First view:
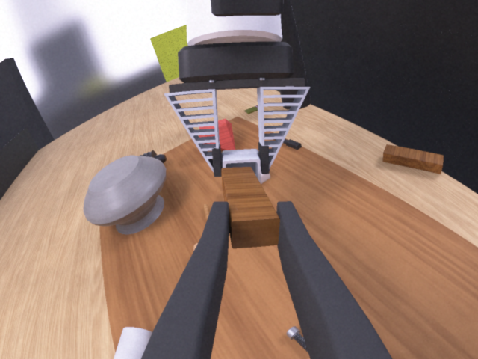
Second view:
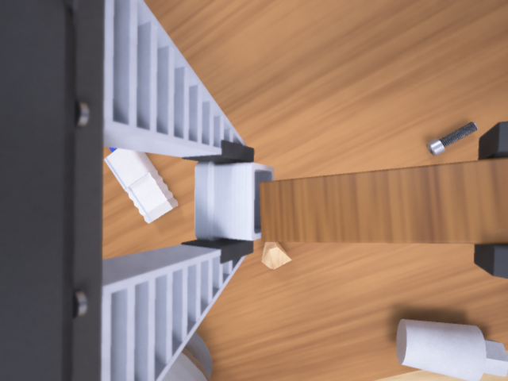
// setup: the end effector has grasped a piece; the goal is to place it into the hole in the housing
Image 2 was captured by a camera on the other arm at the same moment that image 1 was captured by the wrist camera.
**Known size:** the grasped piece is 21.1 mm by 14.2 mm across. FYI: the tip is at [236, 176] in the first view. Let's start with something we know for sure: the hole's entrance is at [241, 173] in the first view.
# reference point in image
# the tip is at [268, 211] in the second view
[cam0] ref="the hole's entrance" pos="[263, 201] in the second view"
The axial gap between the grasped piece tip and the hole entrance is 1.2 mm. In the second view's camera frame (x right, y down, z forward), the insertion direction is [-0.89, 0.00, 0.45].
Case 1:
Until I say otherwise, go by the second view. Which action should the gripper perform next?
Swing the piece's tail end 4.4° down in the image, pivoting on its tip. Twist it 2.6° counterclockwise, as seen from its tail end. Move the piece 3.8 mm up in the image and 2.3 mm towards the camera. Then guide it straight in.
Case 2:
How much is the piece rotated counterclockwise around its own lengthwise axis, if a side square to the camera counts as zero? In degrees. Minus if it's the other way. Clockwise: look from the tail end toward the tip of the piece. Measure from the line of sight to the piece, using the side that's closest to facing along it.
-0.5
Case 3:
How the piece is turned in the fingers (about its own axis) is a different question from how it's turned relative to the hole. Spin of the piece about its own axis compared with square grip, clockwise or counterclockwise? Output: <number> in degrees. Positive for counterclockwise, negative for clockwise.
0.2
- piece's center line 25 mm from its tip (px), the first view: [241, 189]
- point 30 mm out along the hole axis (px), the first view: [244, 190]
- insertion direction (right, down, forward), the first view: [-0.04, -0.36, 0.93]
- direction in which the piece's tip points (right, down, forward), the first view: [-0.12, -0.33, 0.94]
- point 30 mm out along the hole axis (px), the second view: [348, 202]
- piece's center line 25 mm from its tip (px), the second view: [337, 208]
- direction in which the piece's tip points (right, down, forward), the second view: [-0.88, 0.07, 0.47]
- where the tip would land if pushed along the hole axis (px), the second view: [265, 211]
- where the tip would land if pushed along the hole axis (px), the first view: [236, 176]
